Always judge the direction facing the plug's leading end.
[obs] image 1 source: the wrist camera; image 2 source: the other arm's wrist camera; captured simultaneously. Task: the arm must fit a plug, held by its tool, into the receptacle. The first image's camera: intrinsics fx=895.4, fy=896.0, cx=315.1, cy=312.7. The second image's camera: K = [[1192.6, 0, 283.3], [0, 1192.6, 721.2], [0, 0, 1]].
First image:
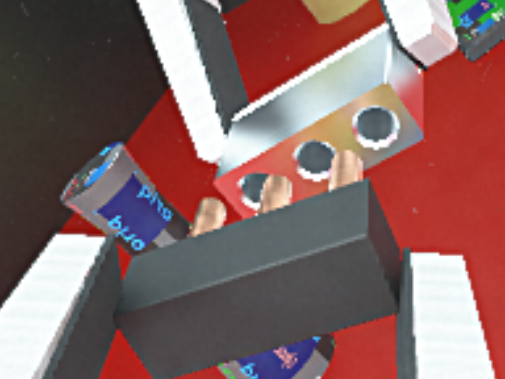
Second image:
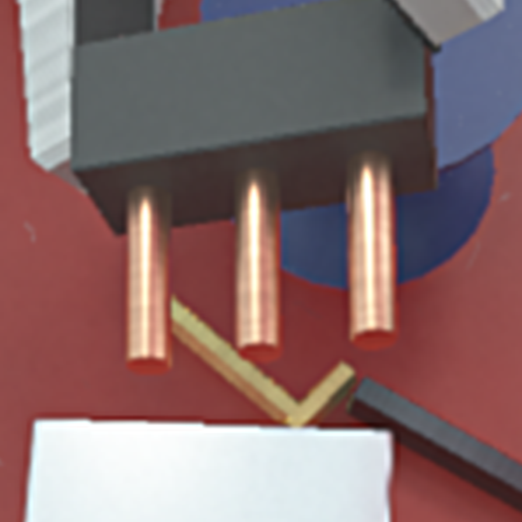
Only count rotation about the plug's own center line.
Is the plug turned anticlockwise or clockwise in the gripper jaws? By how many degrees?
24.0° clockwise
